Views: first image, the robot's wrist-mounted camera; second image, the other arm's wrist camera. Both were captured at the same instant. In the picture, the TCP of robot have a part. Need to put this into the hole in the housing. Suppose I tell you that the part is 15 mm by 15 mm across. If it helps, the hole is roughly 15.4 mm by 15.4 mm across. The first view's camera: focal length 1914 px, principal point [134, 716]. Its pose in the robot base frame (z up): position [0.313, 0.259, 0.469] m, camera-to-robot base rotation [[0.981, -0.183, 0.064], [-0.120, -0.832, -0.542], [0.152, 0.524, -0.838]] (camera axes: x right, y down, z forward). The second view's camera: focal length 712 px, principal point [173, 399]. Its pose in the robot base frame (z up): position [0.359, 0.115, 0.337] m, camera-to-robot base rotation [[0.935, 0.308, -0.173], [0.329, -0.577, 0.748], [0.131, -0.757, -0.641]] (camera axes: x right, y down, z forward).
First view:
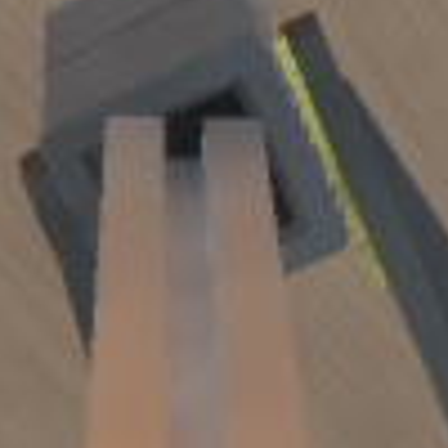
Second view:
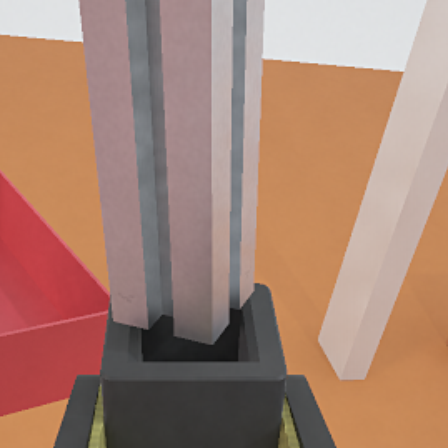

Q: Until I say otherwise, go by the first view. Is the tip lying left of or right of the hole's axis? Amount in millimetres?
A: Left, 1.4 mm

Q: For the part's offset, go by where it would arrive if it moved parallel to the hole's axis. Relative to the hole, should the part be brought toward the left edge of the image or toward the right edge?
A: It should be brought toward the right edge.

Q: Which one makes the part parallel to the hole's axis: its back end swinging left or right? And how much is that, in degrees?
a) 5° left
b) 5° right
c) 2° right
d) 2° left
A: c

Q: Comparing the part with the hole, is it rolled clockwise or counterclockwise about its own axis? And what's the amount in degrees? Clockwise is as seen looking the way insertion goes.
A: Clockwise, 26°

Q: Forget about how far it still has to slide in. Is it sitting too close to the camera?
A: Yes

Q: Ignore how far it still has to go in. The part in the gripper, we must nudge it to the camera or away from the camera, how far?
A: Away from the camera, 1.1 mm.

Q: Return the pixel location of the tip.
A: [182, 192]

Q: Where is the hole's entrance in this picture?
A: [196, 192]

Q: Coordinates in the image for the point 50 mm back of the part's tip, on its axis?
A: [190, 417]

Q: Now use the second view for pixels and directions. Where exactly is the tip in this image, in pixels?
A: [185, 305]

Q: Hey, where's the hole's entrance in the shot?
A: [192, 325]

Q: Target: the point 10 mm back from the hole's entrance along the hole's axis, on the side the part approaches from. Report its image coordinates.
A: [193, 262]

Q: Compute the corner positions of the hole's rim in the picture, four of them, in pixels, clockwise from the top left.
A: [140, 297], [242, 297], [250, 357], [135, 357]

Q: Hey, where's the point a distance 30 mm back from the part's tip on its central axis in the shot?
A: [178, 82]

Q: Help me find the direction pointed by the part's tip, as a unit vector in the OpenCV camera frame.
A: [0.04, 0.78, 0.63]

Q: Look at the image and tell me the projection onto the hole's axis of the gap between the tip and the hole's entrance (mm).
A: 2.4 mm

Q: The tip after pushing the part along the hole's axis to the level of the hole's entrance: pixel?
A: [184, 320]

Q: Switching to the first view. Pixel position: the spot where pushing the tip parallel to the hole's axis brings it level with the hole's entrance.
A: [181, 184]
